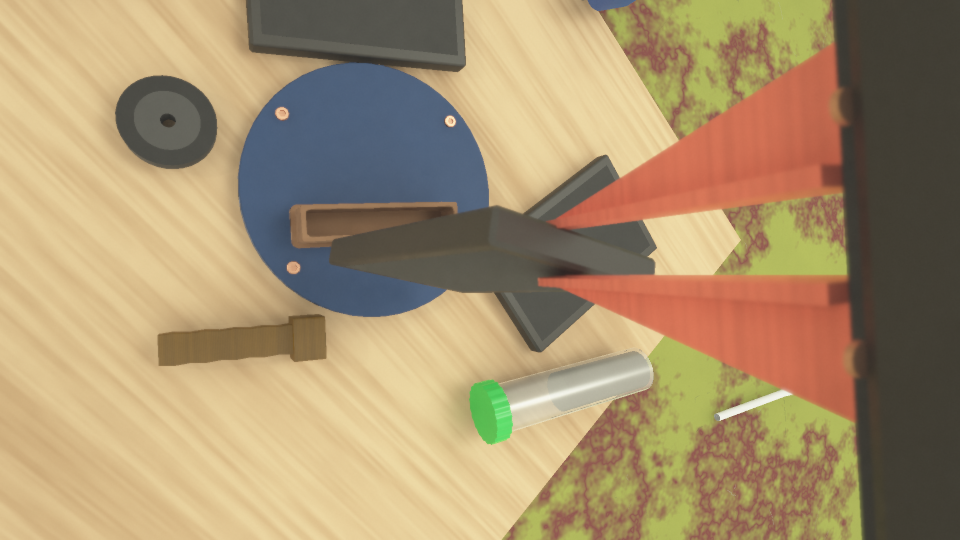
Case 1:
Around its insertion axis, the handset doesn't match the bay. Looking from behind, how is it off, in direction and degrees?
Clockwise by 15°
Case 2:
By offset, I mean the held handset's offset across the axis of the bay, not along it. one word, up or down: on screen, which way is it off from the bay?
down
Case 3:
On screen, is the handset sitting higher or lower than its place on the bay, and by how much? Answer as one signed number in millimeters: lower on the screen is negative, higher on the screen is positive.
-21.8 mm
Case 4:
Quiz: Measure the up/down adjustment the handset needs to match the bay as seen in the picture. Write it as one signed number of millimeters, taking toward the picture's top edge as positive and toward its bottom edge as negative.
+21.8 mm
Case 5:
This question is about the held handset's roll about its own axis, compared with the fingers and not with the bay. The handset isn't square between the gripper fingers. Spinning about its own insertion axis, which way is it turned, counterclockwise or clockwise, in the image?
clockwise
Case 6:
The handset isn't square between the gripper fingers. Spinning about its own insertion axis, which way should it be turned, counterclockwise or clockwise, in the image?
counterclockwise
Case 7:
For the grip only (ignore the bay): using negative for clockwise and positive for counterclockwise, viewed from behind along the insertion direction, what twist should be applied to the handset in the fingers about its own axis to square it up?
15°
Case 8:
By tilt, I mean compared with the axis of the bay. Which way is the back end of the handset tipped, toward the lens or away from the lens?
Away from the lens
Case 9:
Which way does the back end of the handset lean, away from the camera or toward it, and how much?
Away from the camera, 12 degrees.
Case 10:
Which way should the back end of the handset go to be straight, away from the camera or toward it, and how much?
Toward the camera, 12 degrees.
